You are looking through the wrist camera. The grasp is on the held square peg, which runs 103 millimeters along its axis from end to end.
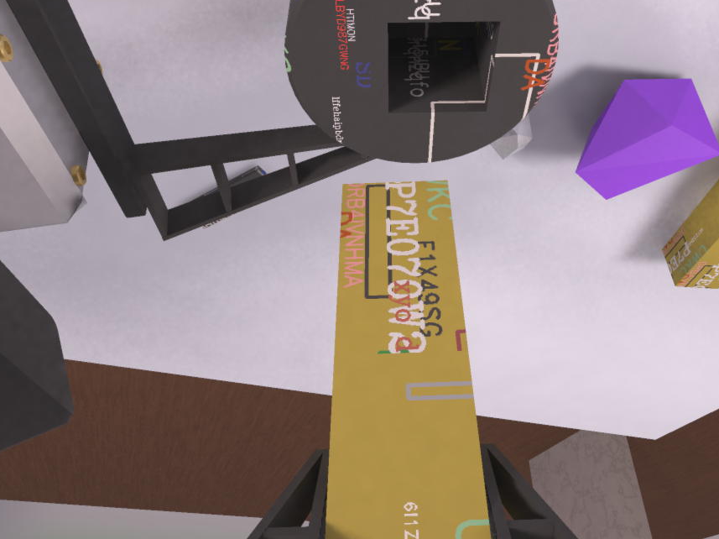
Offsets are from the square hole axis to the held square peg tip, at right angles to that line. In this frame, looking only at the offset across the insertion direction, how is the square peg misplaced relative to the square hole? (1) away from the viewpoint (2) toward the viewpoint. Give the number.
1
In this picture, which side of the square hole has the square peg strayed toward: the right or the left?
It has strayed toward the left.
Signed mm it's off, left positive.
12.7 mm
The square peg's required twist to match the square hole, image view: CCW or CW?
CW
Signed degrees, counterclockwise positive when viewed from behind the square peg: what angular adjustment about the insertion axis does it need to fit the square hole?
-2
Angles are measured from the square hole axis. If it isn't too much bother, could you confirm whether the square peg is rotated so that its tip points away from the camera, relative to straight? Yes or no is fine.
Yes
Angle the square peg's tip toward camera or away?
toward
